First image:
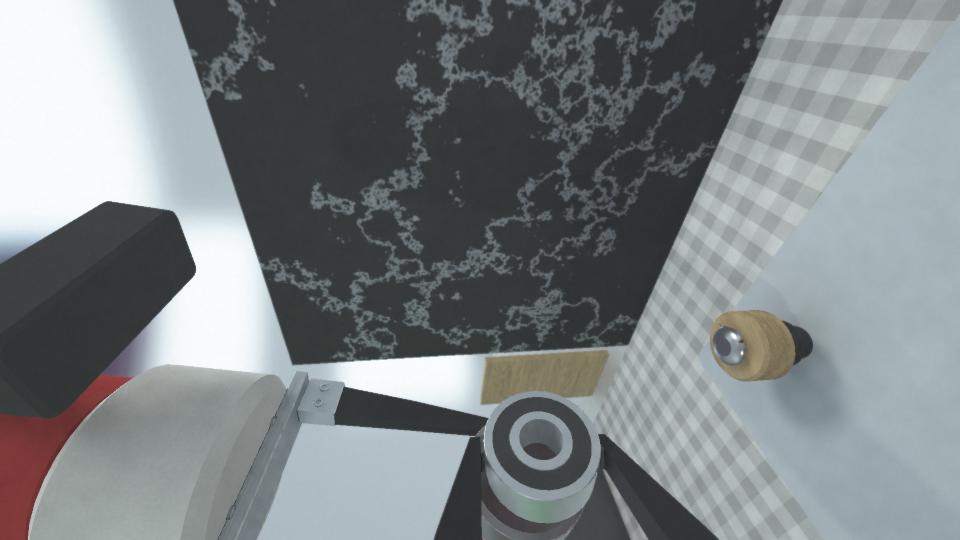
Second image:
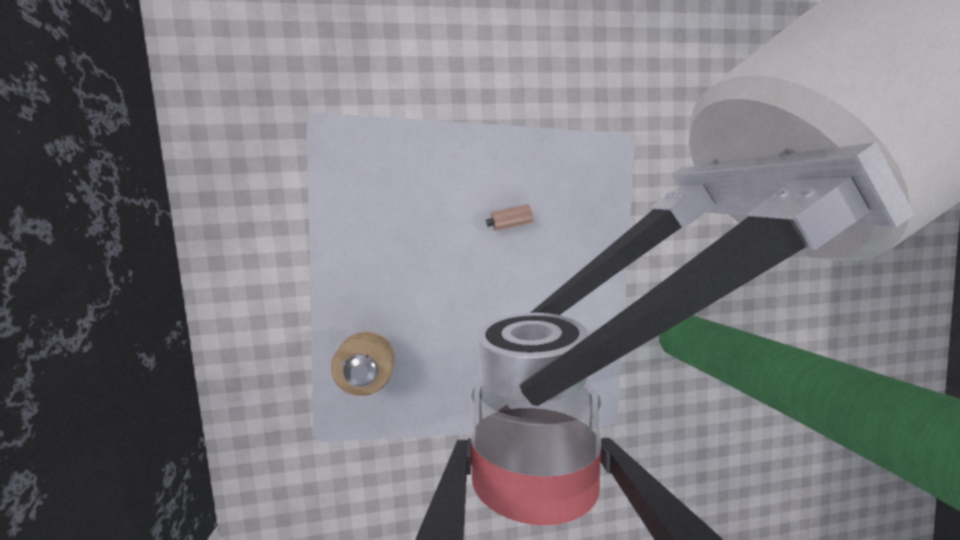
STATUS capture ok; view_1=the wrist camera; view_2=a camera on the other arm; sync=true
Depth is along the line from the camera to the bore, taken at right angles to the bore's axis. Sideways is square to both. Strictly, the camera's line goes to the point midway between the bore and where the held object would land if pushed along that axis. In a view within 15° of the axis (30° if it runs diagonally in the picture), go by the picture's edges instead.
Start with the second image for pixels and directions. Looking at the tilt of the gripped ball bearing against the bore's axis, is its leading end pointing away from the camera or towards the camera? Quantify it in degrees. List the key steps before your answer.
Leading end at (533, 370)
10 mm back along its center line: (532, 347)
If it were straight, that would be at (533, 345)
The difference has a component of 1.2 px towards the camera
At about 0.73 px/mm, that's 1.2 / 0.73 = 1.6 mm
Its rear end leans asin(1.6 / 10) = 9° that way, so its leading end points away from the camera
Answer: Away, 9°
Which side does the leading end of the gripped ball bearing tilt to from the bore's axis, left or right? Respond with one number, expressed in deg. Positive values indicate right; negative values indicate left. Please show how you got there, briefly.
Leading end at (533, 370)
10 mm back along its center line: (532, 347)
If it were straight, that would be at (533, 345)
The difference has a component of 1.2 px left
At about 2.58 px/mm, that's 1.2 / 2.58 = 0.5 mm
Its rear end leans asin(0.5 / 10) = 3° that way, so its leading end points right
Answer: 3
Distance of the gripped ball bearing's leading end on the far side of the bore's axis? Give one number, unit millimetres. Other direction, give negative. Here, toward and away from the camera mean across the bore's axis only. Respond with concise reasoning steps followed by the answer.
The second image: leading end at (533, 370), bore at (534, 392)
The first image: leading end at (538, 462), bore at (526, 470)
Let g be the gap along the axis, d the offset away from the second image's camera, and s the offset to the right in the second image
s ≈ -0.5 mm
In the second image it looks 8.2 mm out along the axis: 0.92 g + 0.39 d = 8.2
In the first image it looks 3.2 mm across the axis (right is positive): 0.94 d + 0.33 s = 3.2
Solving: g = 7.4 mm, d = 3.6 mm
Answer: 3.6
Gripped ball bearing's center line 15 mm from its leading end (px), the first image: (540, 440)
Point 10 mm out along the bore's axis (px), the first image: (531, 458)
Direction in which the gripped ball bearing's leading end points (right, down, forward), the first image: [0.04, 0.82, 0.56]
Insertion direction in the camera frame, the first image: [-0.11, 0.78, 0.62]
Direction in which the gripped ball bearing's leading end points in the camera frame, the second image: [0.08, 0.97, 0.23]
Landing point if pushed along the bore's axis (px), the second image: (533, 388)
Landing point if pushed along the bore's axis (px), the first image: (535, 470)
